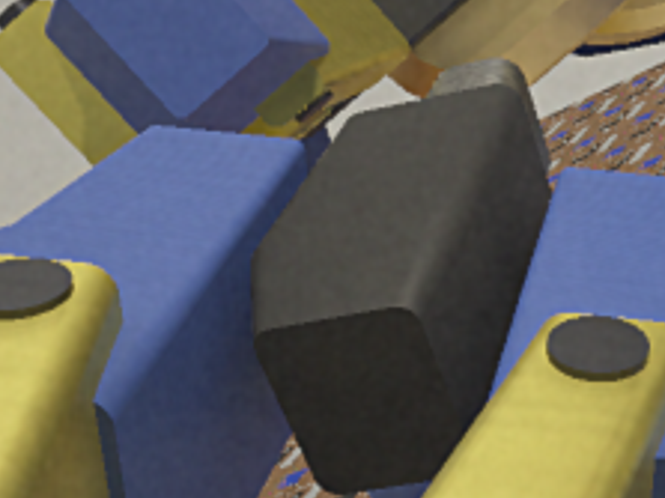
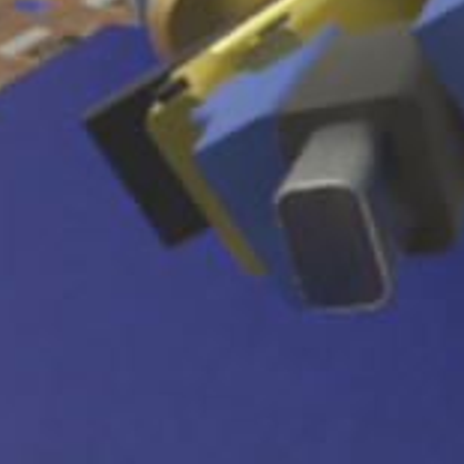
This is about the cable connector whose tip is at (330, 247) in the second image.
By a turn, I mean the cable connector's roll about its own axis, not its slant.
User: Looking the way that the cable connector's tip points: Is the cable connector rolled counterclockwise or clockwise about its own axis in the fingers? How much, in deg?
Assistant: 18° counterclockwise

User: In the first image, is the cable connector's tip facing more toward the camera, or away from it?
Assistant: Away

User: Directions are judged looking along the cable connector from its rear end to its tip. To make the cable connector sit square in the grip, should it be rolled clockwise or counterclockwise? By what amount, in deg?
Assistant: 18° clockwise
